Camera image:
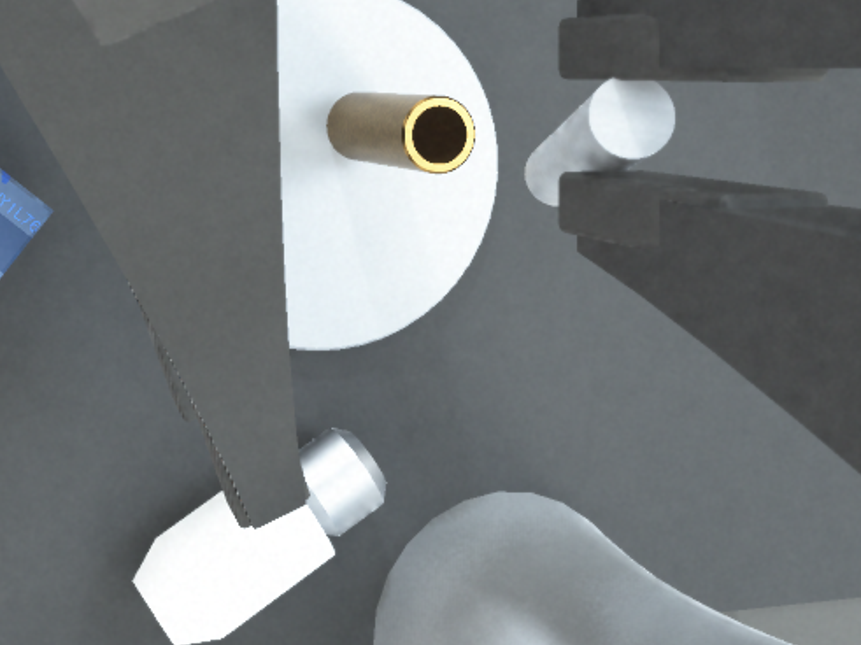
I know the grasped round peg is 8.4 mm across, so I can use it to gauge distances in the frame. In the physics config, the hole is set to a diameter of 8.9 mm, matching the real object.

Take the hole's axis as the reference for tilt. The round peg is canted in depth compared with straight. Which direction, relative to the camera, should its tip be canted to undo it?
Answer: Toward the camera

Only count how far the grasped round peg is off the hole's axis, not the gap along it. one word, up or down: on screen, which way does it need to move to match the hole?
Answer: up

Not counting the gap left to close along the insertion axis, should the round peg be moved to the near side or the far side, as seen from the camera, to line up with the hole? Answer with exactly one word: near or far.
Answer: near

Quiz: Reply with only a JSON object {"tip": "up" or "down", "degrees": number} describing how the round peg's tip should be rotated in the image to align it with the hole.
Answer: {"tip": "up", "degrees": 7}
